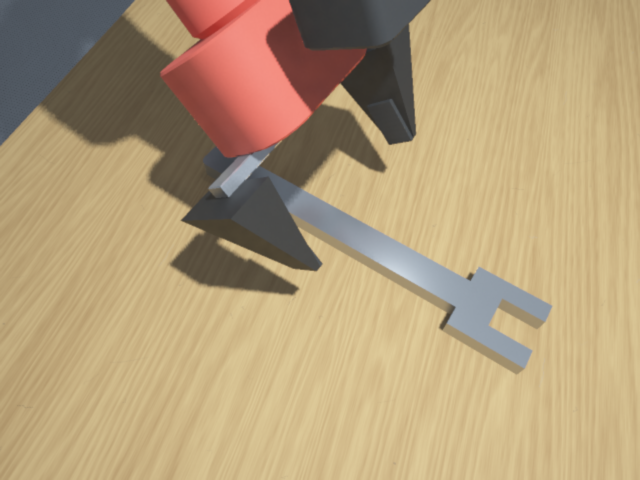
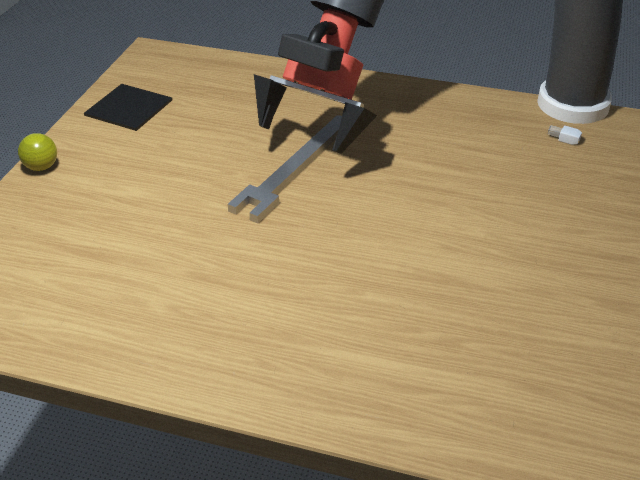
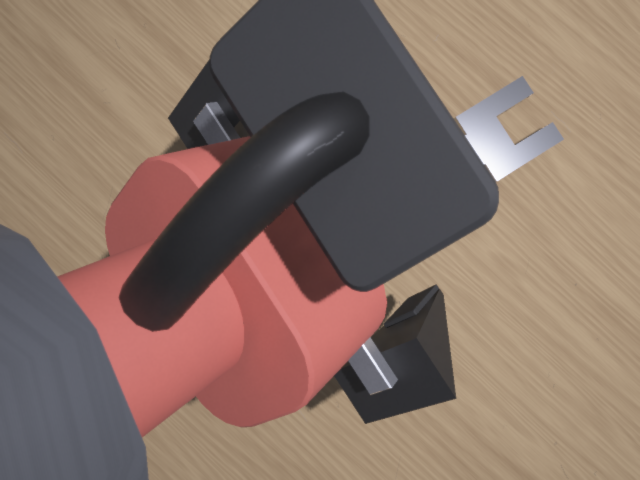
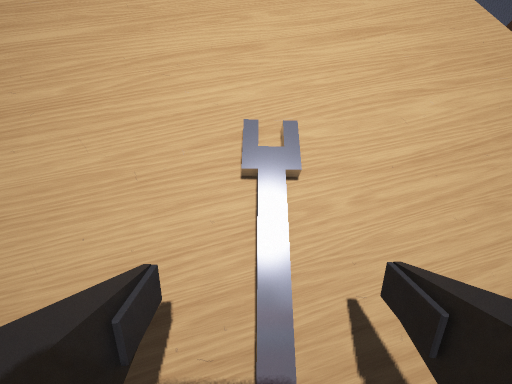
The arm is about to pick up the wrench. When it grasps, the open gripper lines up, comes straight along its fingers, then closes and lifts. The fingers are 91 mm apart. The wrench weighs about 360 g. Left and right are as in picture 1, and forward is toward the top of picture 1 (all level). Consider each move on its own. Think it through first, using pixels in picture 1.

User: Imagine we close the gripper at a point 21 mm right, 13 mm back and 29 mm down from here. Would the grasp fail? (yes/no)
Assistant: Open fingertips: (352, 313) and (428, 194)
Their height above the table: 9 mm
Way in: clear.
The fingers overlap it by 8 mm from their tips.
Width at the pads: 17 mm
Once gripped, the pads press on it head-on.
Weight: about 360 g
Center of mass: (369, 247)
The pads can hold that.
Answer: no

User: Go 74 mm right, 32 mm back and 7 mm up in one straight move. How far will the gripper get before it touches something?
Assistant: Path of the gripper's tip: (359, 198) to (520, 245)
Height above the table: 39 mm to 46 mm
Nothing is in the way.
Answer: All the way
